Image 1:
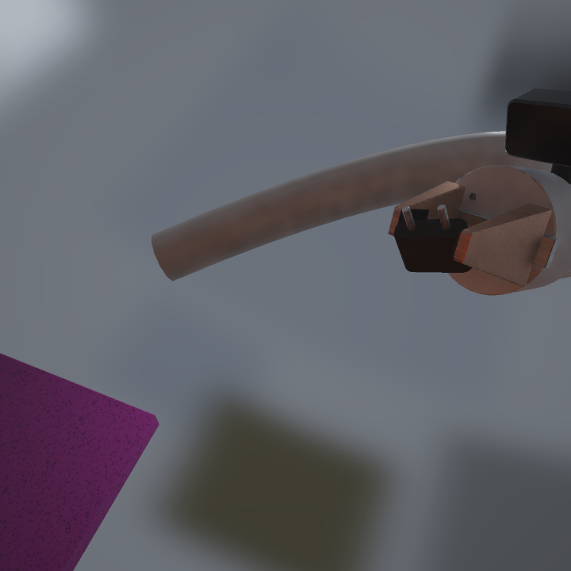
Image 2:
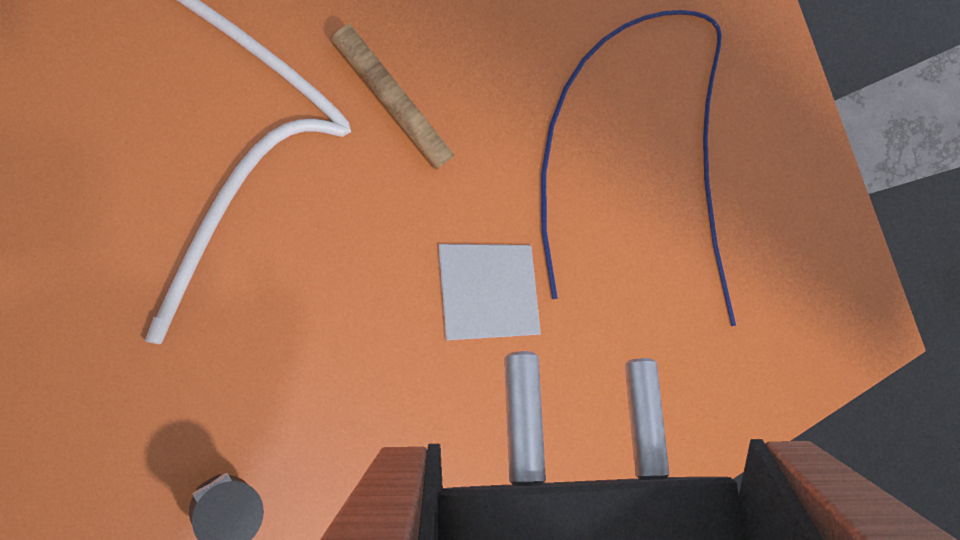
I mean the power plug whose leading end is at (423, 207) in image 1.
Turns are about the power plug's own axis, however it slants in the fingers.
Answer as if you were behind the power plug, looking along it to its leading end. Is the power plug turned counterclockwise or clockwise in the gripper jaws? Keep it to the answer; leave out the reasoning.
Clockwise

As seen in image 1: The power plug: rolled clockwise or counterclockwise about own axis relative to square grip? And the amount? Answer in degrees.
Counterclockwise, 27.0°

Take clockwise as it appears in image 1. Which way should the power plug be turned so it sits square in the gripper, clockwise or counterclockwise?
Clockwise

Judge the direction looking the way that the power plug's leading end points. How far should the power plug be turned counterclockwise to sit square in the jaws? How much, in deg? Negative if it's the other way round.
27.0
